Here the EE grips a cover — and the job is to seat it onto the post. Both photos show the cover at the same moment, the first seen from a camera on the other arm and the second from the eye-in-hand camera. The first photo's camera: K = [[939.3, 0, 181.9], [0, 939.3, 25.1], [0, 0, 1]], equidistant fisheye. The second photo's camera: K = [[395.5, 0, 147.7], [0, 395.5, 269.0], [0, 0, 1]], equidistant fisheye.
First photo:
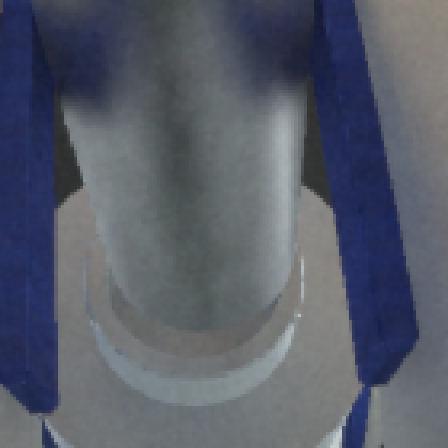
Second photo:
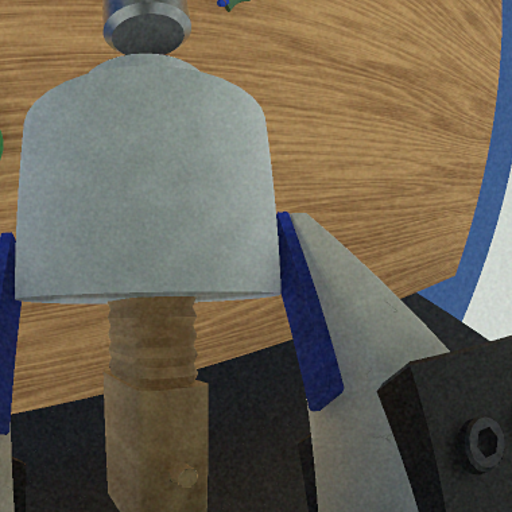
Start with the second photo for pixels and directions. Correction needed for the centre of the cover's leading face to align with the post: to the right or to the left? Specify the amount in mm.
Right, 1.4 mm

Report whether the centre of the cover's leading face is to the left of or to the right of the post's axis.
Left

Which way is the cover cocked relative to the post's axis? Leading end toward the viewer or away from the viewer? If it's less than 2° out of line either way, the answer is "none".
none

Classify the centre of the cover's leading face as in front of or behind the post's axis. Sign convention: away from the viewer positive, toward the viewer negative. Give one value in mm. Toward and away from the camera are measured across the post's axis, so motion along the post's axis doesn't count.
2.0

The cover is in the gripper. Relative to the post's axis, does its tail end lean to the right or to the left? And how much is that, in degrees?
Left, 3°

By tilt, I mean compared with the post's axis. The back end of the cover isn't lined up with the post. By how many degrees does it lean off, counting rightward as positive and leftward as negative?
-3°

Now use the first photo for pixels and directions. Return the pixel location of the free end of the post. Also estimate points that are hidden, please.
[202, 252]

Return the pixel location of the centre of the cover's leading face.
[193, 274]

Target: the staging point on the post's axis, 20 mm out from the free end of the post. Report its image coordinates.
[212, 338]

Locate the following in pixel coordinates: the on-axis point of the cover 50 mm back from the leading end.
[193, 420]

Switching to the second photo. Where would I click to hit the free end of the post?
[148, 37]

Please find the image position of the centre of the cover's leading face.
[144, 89]

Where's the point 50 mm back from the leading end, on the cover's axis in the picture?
[150, 424]

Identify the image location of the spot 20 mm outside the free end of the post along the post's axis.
[158, 144]

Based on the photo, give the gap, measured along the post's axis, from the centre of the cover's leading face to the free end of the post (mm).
9.2 mm

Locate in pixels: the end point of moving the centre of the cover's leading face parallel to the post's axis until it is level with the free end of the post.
[140, 45]

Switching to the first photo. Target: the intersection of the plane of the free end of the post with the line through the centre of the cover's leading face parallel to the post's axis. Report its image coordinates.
[187, 228]

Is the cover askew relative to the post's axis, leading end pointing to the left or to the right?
Right

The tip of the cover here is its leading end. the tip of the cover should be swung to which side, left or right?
left

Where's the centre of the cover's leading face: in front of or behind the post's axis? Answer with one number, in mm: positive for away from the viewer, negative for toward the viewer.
2.3

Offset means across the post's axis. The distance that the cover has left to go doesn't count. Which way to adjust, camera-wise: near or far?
Near.
